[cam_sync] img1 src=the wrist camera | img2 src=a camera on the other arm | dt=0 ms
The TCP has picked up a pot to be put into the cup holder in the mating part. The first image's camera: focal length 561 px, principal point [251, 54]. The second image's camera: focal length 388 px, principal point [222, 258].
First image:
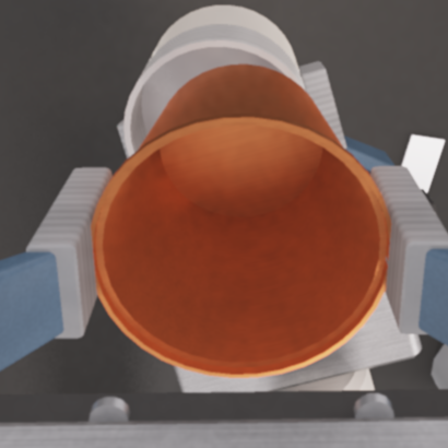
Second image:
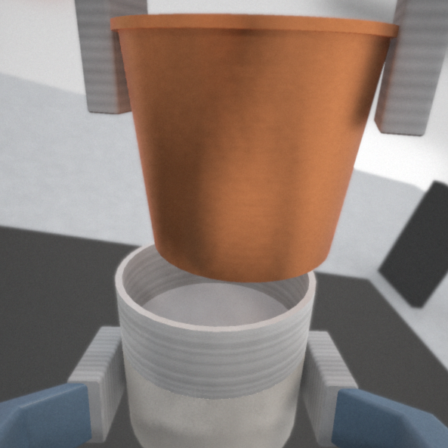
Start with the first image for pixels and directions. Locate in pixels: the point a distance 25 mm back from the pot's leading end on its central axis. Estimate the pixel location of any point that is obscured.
[241, 186]
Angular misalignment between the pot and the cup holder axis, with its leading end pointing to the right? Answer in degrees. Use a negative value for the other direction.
0
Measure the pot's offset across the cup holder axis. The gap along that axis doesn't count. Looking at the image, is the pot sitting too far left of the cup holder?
No
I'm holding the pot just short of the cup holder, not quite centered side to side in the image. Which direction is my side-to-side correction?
Leftward.
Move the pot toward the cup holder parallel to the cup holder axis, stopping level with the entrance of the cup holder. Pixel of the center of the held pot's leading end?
[241, 128]
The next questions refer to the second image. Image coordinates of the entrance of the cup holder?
[216, 270]
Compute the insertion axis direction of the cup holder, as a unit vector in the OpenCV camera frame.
[-0.03, 0.89, 0.46]
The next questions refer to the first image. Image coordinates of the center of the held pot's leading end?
[241, 144]
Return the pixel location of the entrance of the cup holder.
[219, 132]
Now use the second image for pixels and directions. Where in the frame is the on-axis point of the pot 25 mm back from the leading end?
[246, 152]
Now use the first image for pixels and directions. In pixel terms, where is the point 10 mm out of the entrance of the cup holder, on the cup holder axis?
[218, 145]
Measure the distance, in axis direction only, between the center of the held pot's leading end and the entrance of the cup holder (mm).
12 mm
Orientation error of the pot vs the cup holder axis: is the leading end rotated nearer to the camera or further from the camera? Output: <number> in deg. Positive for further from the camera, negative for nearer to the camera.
-1
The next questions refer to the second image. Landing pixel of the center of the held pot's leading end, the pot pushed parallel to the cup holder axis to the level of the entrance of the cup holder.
[239, 272]
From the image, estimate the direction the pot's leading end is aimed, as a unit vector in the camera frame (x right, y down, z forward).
[-0.03, 0.88, 0.47]
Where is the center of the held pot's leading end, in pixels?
[241, 237]
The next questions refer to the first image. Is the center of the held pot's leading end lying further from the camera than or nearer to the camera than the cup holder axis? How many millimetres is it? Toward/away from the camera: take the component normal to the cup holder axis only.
Nearer, 2 mm
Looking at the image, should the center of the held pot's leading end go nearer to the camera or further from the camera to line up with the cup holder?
Further
